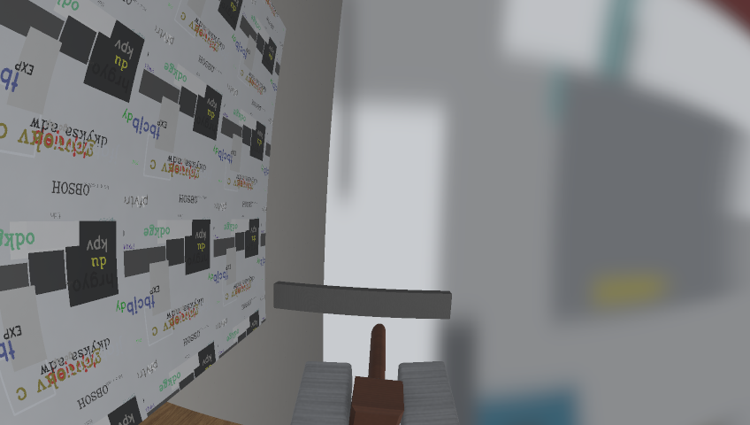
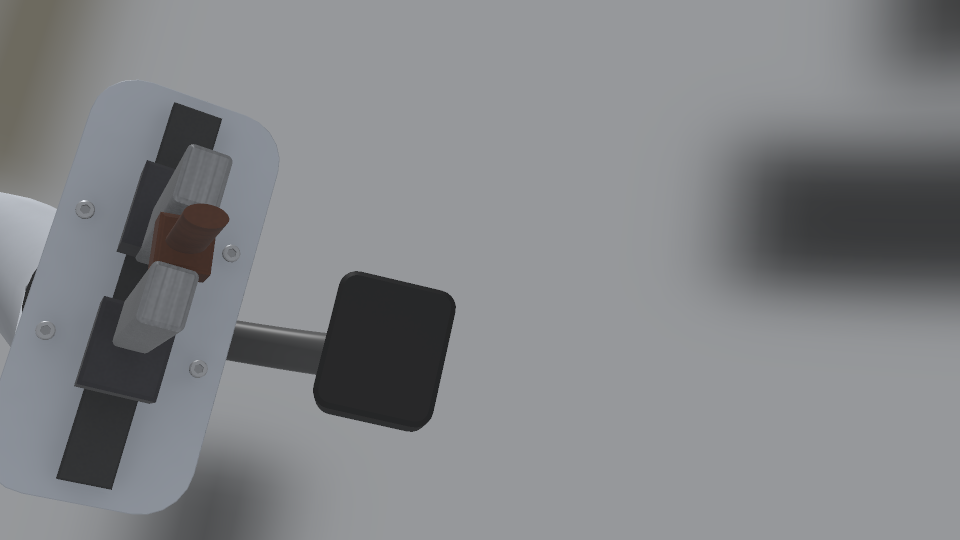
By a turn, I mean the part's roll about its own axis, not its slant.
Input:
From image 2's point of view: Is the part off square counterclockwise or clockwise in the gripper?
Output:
counterclockwise
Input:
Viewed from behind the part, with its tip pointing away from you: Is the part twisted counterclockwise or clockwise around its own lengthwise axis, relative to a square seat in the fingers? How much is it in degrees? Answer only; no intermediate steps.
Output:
8 deg clockwise
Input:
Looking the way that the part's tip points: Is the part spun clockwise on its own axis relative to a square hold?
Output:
yes
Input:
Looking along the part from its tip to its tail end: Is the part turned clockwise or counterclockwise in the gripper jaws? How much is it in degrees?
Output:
8 deg counterclockwise
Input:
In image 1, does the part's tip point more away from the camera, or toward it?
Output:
away
